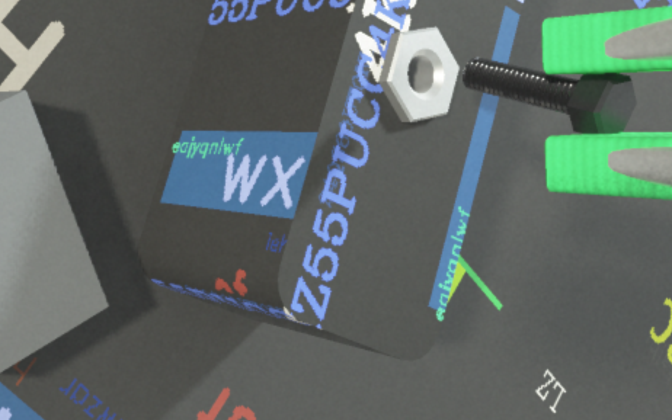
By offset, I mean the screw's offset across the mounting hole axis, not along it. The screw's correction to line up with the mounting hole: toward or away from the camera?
Toward
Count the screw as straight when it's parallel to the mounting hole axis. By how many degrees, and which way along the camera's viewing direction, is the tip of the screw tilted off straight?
2° toward the camera
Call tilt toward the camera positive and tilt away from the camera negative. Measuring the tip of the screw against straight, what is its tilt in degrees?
+2°
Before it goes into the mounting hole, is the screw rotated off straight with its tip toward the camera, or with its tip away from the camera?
It's rotated with its tip toward the camera.
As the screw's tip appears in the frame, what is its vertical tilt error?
Tip tilted up
